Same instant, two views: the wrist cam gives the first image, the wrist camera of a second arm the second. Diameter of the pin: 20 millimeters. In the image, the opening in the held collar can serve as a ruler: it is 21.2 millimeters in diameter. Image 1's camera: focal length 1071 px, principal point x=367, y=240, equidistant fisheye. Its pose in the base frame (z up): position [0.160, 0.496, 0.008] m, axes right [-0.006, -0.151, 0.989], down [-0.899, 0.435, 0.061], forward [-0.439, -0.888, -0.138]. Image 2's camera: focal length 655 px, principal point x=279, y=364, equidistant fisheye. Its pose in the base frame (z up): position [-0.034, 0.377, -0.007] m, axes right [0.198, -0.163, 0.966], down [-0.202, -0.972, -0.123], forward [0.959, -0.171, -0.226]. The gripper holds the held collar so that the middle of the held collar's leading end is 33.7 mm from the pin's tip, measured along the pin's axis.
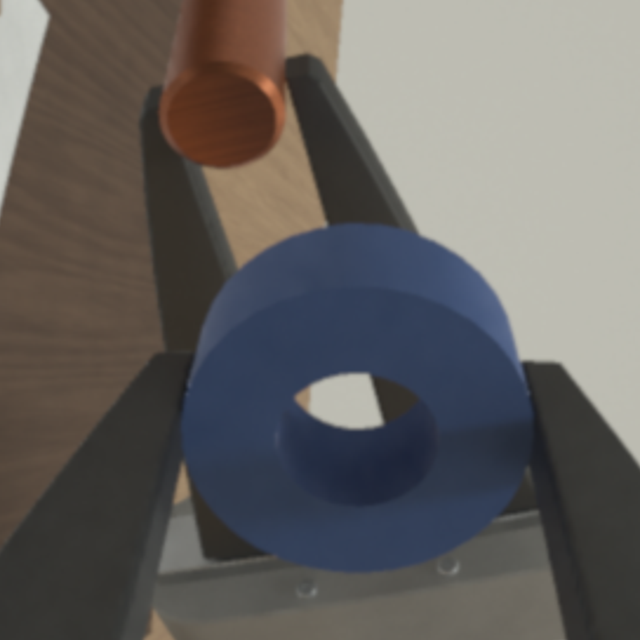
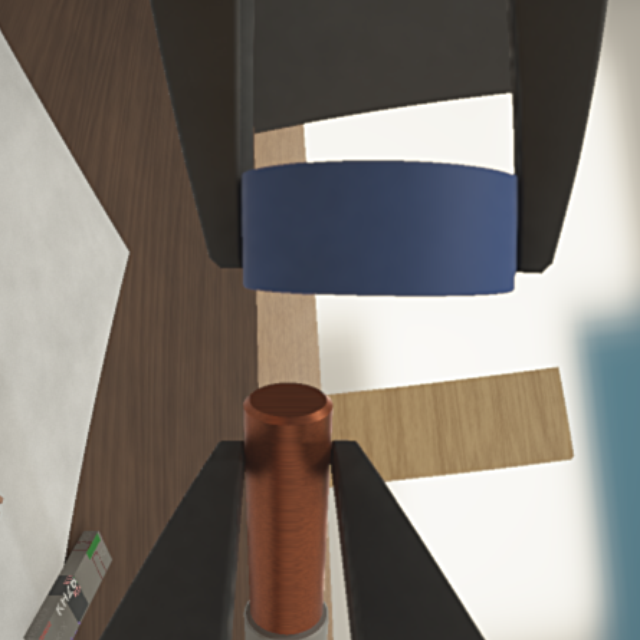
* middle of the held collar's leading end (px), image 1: x=357, y=367
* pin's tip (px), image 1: x=221, y=120
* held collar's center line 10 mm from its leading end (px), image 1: x=357, y=406
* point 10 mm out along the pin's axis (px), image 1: x=218, y=155
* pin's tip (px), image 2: x=288, y=398
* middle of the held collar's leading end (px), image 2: x=379, y=286
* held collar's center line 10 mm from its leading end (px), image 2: x=379, y=227
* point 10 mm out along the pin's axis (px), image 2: x=288, y=357
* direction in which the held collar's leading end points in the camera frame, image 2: [0.01, 0.98, 0.19]
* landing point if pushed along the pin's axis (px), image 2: x=368, y=457
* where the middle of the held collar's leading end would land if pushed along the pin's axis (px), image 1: x=347, y=227

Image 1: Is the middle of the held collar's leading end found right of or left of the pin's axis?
right

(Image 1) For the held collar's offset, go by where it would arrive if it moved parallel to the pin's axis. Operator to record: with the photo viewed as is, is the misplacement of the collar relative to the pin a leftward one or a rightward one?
Rightward

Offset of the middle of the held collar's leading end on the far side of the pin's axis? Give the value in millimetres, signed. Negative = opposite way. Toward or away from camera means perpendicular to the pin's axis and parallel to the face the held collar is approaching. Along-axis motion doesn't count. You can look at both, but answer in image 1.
20.7

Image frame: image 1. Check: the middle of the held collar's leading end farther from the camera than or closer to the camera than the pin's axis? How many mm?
20.7 mm farther

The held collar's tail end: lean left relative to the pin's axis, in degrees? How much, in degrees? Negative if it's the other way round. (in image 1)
3

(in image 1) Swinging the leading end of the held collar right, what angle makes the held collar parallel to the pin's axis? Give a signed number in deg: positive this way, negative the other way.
-3

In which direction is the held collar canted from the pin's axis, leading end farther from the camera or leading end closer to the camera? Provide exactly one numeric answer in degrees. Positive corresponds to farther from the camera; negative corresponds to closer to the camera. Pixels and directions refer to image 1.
12

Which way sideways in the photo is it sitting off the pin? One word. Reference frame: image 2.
right

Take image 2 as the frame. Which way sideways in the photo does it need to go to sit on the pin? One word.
left
